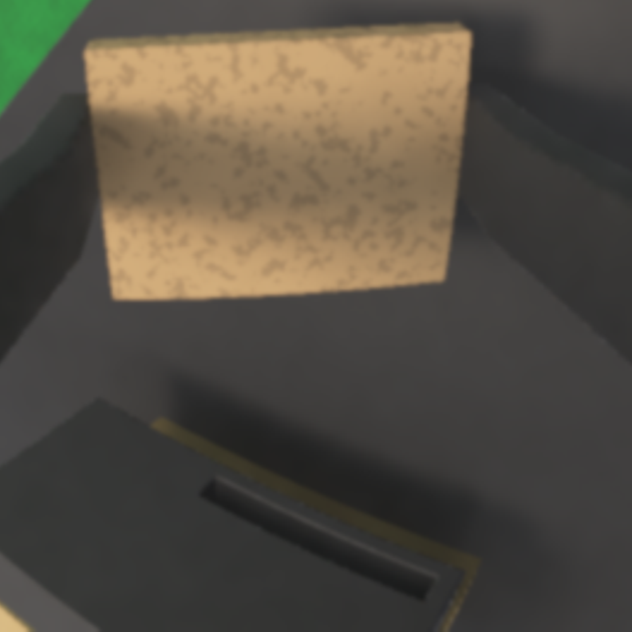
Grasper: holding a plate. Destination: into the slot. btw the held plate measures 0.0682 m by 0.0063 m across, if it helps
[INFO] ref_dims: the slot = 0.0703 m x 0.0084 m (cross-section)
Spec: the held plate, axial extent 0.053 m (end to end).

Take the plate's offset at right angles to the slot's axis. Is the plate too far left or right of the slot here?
left
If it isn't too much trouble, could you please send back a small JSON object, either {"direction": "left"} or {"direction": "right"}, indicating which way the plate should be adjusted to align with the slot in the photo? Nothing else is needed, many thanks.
{"direction": "right"}
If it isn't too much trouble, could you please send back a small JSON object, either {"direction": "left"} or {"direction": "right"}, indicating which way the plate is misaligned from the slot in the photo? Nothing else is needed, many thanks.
{"direction": "left"}
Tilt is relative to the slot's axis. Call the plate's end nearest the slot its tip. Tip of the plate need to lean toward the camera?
Yes
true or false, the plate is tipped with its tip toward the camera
false
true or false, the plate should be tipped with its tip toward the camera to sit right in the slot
true
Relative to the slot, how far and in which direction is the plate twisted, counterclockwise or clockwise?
It's twisted 37° counterclockwise.
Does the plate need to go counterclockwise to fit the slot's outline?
No
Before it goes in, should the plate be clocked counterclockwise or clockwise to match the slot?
clockwise
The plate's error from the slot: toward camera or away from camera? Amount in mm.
Away from camera, 4.2 mm.
